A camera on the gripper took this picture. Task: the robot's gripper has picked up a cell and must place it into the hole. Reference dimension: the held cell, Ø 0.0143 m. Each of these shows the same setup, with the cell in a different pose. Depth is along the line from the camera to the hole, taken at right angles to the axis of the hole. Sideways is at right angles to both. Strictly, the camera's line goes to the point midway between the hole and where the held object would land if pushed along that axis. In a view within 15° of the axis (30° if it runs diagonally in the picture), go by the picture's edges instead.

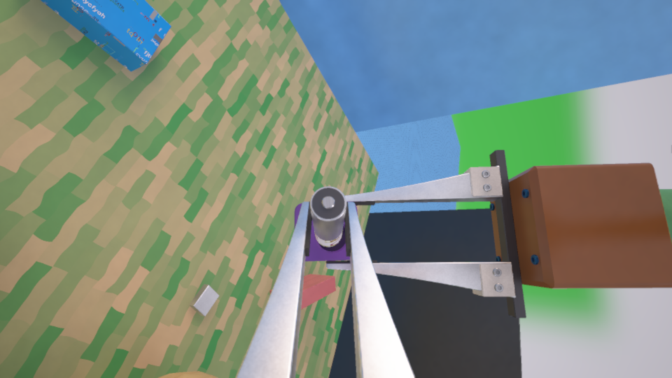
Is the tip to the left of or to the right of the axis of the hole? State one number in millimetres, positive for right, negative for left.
-1.7
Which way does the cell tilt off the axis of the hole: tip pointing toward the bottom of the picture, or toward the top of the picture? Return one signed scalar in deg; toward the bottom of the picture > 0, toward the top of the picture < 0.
9
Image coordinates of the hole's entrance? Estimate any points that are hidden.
[331, 235]

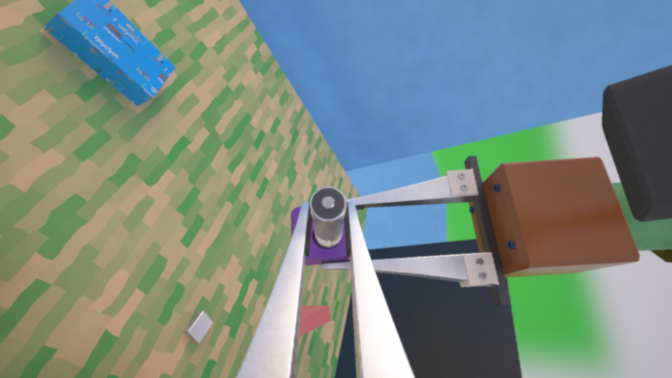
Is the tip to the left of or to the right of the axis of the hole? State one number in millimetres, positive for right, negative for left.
1.5
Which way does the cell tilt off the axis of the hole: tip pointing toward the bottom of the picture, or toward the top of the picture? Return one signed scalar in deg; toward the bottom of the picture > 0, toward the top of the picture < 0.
0
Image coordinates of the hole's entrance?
[326, 235]

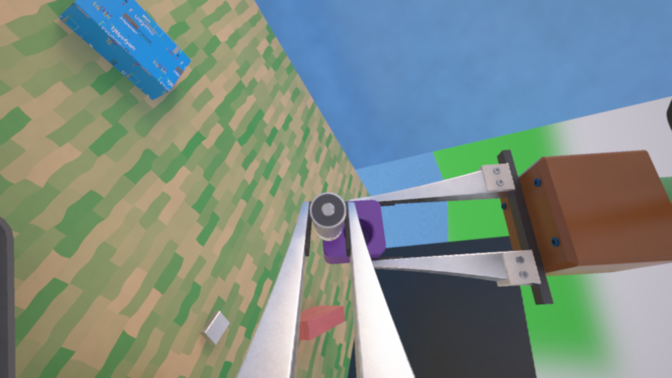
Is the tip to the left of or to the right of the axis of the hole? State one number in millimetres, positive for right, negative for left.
-17.0
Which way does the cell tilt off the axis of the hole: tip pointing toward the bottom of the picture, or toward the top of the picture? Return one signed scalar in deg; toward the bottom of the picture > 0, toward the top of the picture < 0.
-7
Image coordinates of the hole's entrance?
[358, 232]

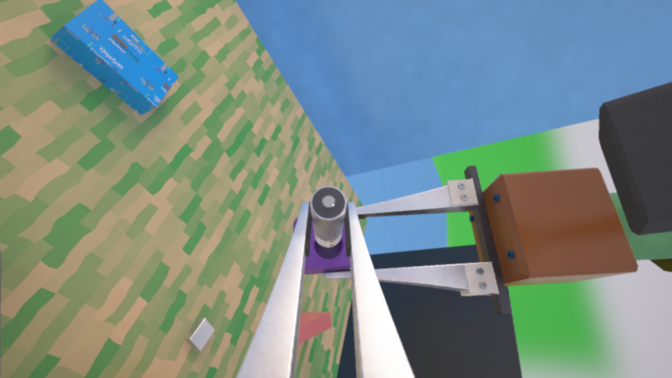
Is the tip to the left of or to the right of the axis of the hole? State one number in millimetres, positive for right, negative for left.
0.0
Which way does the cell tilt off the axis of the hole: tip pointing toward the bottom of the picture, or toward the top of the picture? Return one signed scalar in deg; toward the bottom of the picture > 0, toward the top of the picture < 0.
0
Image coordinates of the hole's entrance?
[328, 244]

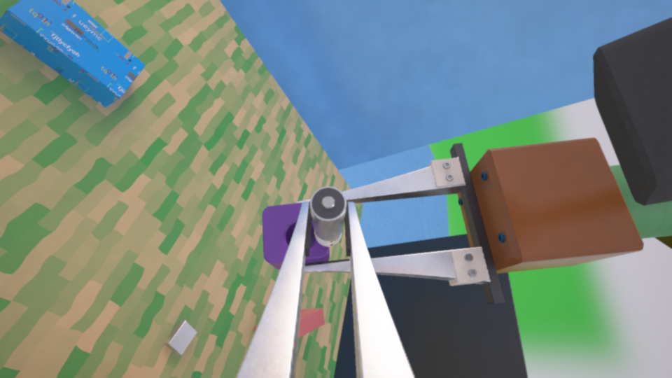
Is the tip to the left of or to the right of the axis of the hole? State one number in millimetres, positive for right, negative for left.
15.4
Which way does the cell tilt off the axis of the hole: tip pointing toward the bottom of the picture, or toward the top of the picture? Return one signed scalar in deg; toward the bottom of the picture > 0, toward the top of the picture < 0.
0
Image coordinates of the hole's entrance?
[300, 235]

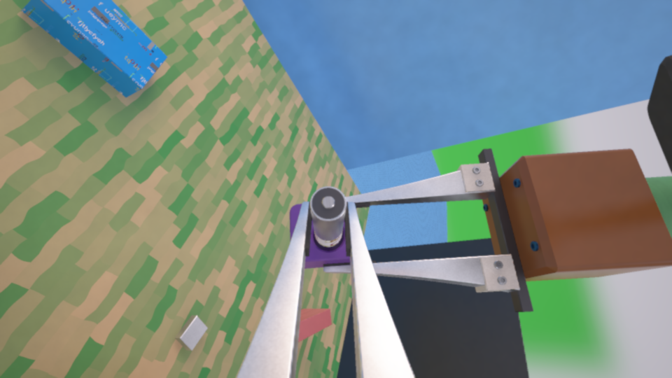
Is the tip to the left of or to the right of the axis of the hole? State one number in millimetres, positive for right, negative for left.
0.0
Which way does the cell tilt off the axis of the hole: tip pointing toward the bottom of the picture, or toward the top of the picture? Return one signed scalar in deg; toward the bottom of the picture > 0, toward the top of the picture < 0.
0
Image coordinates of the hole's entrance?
[328, 235]

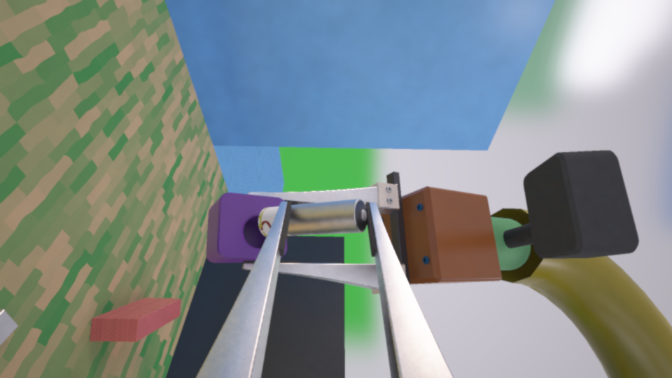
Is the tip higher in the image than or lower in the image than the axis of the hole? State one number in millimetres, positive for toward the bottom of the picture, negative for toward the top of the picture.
-2.5
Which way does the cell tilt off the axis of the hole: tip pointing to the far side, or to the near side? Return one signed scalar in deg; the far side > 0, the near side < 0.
-26
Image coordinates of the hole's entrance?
[260, 231]

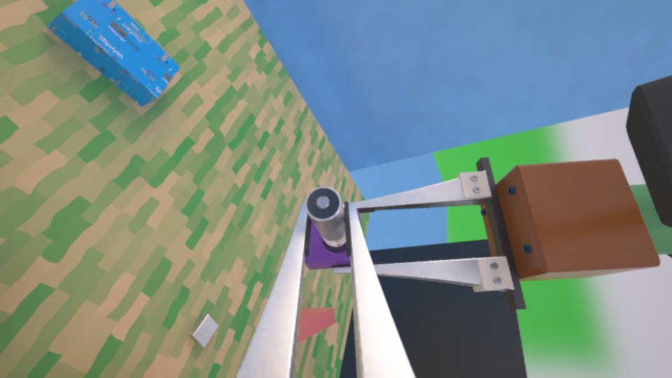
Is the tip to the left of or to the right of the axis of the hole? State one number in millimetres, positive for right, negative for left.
-1.0
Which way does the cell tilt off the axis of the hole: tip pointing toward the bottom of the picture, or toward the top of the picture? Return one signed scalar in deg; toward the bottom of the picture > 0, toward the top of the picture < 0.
0
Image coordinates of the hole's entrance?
[336, 238]
